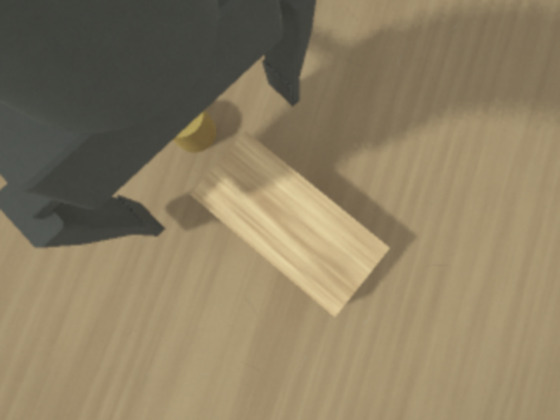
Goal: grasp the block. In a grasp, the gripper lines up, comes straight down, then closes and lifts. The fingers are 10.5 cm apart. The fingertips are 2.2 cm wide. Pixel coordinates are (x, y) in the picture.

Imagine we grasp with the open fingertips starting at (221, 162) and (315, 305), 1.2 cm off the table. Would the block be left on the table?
Yes.
